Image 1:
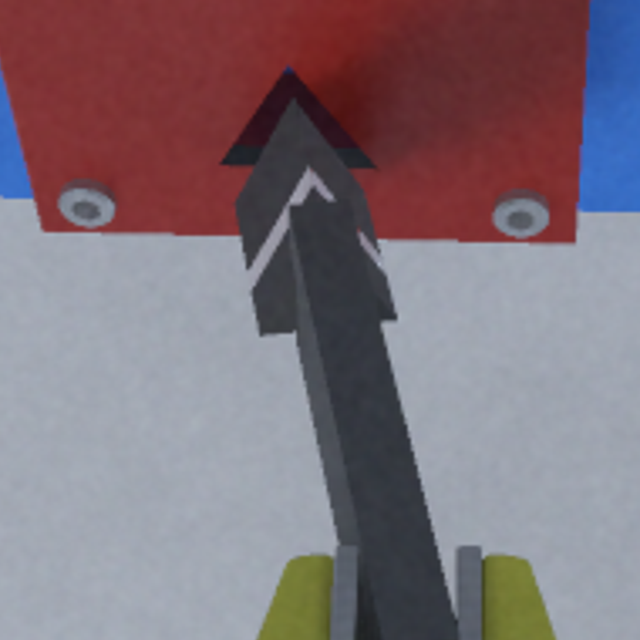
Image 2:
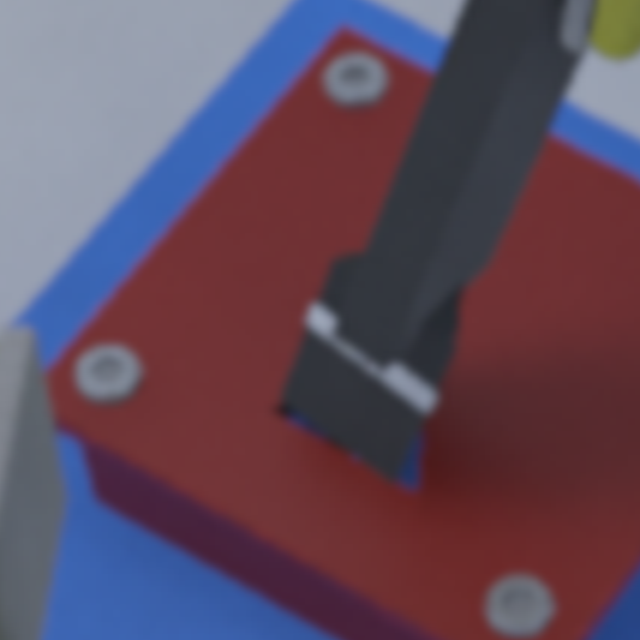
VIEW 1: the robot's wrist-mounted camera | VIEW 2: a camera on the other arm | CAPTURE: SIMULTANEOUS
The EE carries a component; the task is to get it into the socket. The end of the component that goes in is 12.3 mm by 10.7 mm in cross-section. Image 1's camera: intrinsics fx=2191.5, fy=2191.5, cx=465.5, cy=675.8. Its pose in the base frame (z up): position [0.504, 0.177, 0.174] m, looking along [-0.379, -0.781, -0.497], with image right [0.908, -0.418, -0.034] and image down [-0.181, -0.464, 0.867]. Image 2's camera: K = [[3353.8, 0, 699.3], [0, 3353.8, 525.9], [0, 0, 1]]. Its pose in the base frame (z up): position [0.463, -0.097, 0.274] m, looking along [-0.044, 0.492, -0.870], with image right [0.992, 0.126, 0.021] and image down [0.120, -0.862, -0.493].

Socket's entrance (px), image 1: (295, 134)
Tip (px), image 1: (296, 161)
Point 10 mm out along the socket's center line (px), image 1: (287, 216)
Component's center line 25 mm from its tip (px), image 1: (334, 327)
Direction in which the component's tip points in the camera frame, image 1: [-0.18, -0.72, 0.66]
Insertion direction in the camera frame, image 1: [0.03, -0.87, 0.50]
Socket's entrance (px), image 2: (371, 413)
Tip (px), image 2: (359, 419)
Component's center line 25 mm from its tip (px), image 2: (434, 243)
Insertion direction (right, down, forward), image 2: [-0.02, 0.49, 0.87]
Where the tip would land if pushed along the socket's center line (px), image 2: (360, 429)
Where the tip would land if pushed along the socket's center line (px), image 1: (297, 148)

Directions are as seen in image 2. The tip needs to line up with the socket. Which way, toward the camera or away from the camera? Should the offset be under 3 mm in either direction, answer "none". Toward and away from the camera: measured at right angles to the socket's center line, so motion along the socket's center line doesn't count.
none

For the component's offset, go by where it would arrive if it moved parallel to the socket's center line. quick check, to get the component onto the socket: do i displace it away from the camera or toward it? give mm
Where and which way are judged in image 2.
away from the camera, 1 mm

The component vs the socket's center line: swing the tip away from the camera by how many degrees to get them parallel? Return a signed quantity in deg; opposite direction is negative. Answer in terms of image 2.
+1

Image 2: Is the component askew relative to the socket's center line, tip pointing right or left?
Left

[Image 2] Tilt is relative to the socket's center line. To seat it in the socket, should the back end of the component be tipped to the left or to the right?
left
